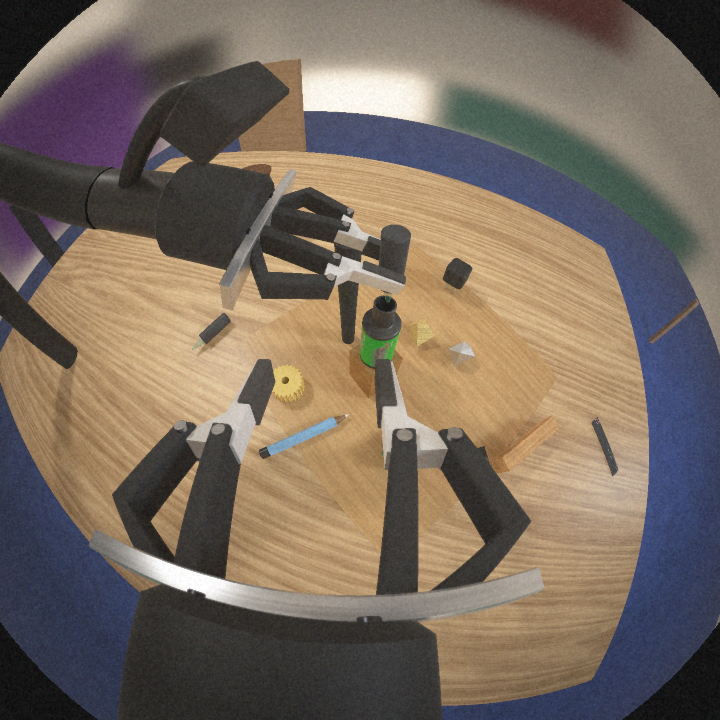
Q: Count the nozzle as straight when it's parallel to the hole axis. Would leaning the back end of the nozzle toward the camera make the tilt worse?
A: Yes

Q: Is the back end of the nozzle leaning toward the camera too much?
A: Yes

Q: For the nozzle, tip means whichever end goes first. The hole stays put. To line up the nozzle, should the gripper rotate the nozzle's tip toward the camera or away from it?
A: Rotate the tip 3° toward the camera.

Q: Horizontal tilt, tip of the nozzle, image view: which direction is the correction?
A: Left

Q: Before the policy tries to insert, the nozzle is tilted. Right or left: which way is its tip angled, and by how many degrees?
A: Right, 2 degrees

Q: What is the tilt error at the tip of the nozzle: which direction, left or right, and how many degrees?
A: Right, 2°

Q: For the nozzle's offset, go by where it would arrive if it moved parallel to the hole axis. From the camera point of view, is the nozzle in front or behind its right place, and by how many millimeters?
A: Behind, 1.4 mm

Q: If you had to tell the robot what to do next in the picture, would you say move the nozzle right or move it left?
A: I'd say move it left.

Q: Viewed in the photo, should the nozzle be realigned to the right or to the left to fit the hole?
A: Left
